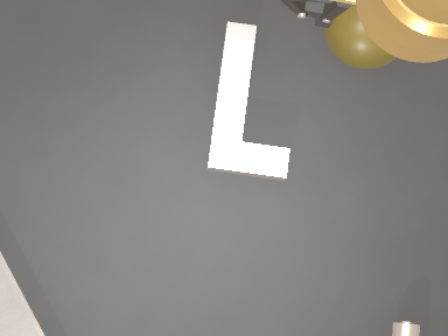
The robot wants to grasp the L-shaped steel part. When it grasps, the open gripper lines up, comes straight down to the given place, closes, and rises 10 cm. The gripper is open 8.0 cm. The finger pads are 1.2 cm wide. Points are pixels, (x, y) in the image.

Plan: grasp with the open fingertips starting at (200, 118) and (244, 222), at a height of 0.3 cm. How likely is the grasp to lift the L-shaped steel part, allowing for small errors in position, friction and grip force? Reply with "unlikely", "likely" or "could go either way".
unlikely
